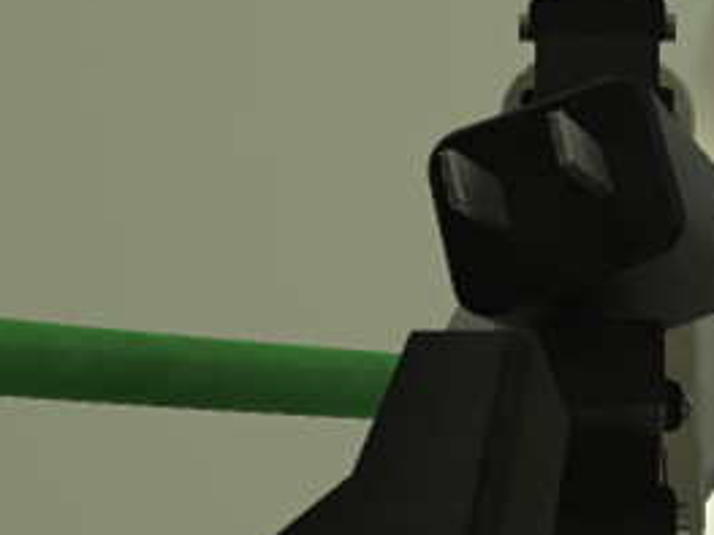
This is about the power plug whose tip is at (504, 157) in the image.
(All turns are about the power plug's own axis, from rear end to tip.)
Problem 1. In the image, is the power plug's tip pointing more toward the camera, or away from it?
Toward
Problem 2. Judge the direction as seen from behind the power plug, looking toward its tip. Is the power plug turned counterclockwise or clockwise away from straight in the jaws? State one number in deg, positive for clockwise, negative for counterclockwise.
14
